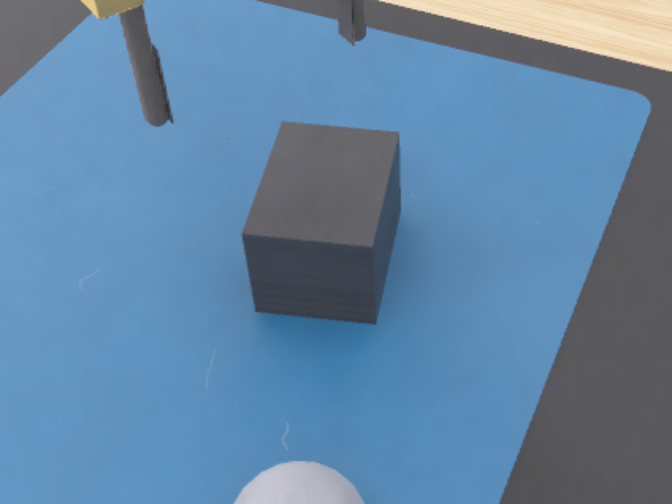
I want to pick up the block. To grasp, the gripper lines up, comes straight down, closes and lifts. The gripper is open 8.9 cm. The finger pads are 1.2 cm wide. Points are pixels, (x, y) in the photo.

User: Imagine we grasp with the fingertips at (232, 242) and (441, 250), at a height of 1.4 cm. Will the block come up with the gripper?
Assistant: Yes
